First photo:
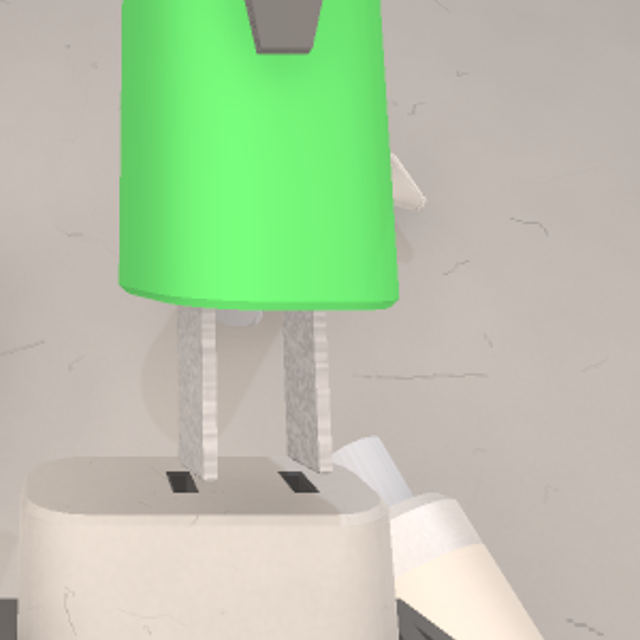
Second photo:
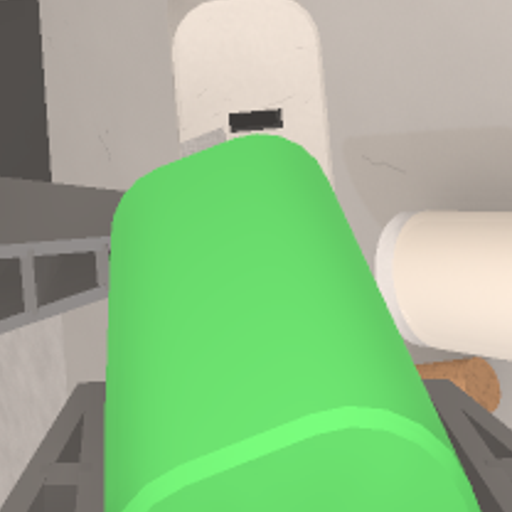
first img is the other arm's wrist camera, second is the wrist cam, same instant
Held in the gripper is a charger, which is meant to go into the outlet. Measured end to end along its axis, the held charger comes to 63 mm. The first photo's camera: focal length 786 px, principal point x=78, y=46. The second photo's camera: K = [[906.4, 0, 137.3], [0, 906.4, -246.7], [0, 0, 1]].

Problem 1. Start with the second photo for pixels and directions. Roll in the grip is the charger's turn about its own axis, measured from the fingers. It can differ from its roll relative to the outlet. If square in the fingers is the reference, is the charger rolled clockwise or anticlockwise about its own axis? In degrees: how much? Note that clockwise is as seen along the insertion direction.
Anticlockwise, 21°
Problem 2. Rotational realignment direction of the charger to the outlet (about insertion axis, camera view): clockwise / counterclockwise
clockwise
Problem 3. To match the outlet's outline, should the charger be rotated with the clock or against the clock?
with
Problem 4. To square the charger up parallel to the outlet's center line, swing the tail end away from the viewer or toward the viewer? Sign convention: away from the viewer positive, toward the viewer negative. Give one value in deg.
-1
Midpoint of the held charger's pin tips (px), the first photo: x=254, y=470
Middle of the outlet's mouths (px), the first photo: x=239, y=481
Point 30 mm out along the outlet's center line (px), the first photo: x=227, y=201
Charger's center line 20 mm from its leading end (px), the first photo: x=249, y=267
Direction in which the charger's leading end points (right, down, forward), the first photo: [-0.02, 0.97, -0.23]
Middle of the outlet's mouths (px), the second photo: x=259, y=165
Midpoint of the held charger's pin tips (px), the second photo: x=218, y=181
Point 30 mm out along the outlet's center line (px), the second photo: x=299, y=285
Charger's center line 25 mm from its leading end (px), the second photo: x=241, y=288
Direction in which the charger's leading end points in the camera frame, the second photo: [-0.01, -0.01, 1.00]
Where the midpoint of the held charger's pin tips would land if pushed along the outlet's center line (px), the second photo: x=217, y=172
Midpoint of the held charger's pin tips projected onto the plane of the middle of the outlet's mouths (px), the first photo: x=255, y=500
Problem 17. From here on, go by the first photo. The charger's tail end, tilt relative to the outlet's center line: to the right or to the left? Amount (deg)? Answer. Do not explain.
Right, 1°
